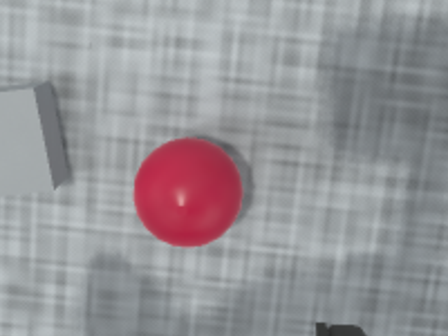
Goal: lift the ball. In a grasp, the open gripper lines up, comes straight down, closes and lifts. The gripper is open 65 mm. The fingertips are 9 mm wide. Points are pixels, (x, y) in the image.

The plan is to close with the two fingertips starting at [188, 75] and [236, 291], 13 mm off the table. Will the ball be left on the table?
No
